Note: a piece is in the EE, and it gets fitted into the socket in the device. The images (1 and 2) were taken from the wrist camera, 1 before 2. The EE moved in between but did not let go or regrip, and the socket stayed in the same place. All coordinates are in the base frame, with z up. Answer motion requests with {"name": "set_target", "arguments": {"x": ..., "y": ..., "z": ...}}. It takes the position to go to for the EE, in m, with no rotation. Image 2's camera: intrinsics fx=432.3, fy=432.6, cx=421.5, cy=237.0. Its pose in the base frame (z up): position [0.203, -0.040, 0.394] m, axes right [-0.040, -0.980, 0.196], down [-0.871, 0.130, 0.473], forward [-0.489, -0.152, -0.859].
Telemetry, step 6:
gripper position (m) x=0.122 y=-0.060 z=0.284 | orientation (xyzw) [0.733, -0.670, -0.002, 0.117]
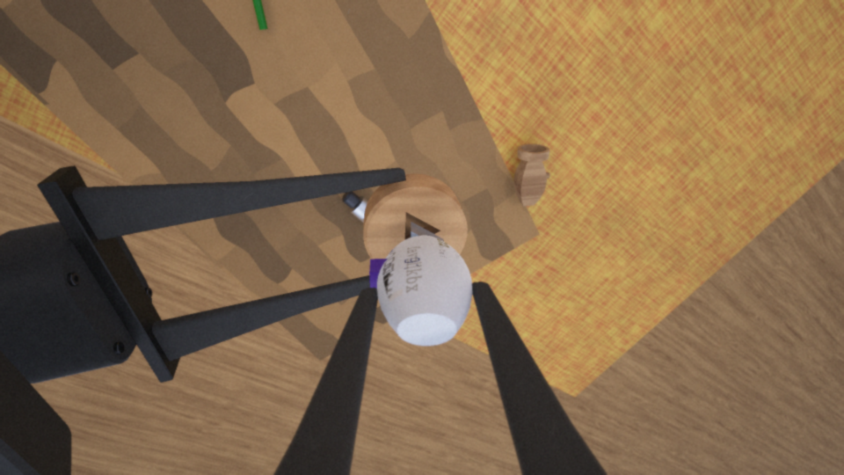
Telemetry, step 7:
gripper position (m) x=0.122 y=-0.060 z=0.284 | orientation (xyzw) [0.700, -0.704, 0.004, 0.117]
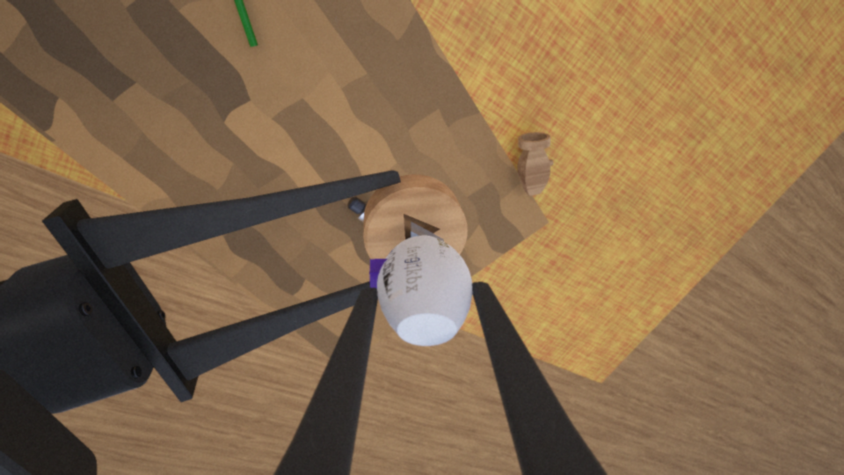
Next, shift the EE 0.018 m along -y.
{"name": "set_target", "arguments": {"x": 0.122, "y": -0.078, "z": 0.284}}
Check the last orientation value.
[0.700, -0.704, 0.004, 0.117]
